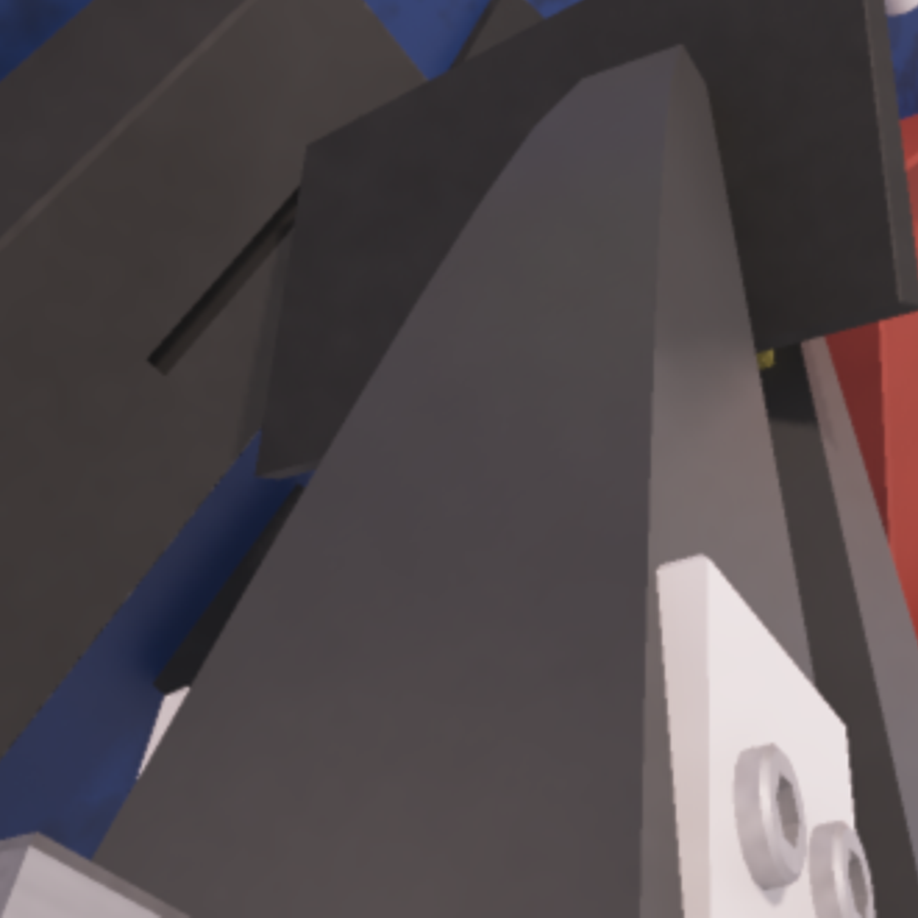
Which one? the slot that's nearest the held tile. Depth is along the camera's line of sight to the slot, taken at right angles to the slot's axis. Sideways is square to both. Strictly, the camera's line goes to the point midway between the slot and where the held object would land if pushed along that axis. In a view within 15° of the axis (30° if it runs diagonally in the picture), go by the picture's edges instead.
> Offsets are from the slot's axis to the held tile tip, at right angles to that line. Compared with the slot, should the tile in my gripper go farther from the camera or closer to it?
It should go farther from the camera.
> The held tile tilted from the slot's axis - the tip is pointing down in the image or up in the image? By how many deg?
Down, 21°
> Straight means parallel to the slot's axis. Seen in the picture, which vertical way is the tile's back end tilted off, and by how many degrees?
Up, 21°
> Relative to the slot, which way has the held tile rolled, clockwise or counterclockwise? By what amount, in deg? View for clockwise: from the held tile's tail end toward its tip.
Counterclockwise, 26°
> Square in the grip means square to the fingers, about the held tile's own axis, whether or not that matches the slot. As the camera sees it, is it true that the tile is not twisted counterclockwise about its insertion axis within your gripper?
No
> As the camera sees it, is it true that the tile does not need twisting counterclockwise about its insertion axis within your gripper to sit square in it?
Yes
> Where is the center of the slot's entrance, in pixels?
(269, 237)
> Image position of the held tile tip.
(292, 301)
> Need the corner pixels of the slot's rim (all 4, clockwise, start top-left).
(360, 115), (375, 132), (165, 376), (145, 359)
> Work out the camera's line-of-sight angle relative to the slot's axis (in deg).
31°
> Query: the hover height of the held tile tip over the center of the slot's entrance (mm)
15.2 mm
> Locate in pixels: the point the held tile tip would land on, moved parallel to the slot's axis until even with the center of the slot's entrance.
(231, 280)
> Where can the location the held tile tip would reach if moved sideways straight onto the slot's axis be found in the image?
(331, 255)
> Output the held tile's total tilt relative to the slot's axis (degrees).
23°
